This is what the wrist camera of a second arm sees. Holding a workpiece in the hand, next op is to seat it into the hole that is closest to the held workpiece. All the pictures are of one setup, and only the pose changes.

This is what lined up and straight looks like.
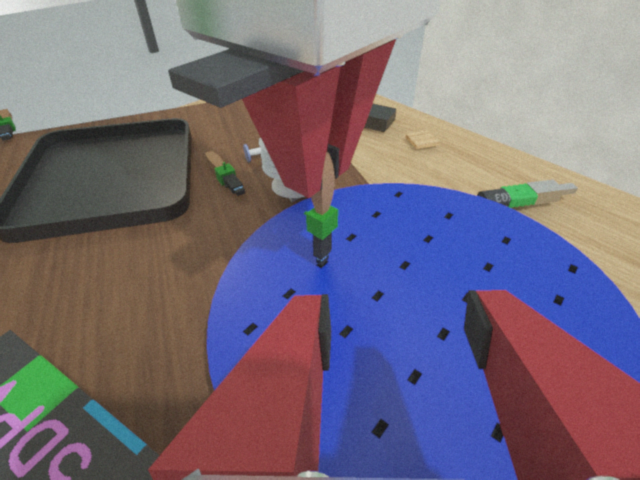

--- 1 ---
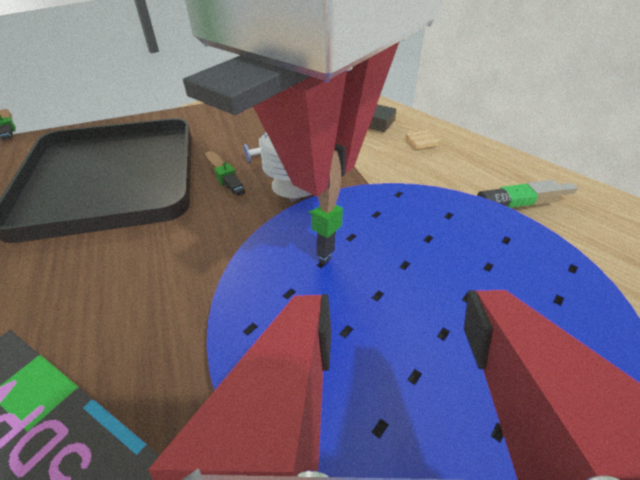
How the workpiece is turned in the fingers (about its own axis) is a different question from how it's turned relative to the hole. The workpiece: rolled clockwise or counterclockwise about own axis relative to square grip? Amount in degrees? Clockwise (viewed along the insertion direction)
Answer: 0 degrees
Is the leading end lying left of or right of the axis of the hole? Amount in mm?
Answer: 1.5 mm right
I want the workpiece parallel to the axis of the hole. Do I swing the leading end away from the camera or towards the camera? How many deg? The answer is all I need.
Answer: 2 degrees away

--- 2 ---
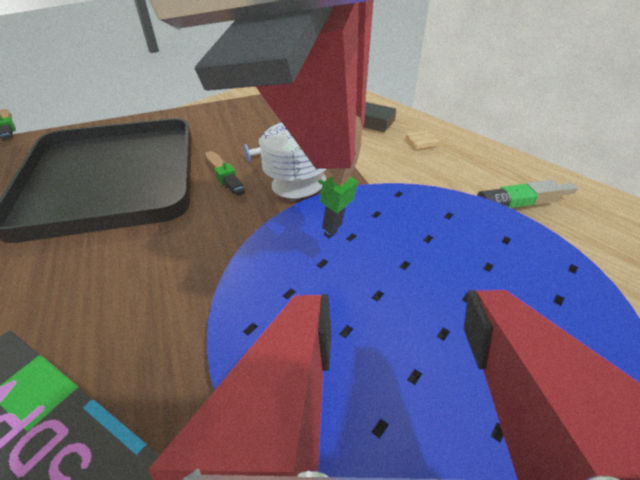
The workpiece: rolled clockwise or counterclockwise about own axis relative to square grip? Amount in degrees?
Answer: 27 degrees clockwise
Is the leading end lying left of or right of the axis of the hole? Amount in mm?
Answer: 4.1 mm right
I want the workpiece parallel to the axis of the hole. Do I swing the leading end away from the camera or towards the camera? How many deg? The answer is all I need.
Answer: 7 degrees towards
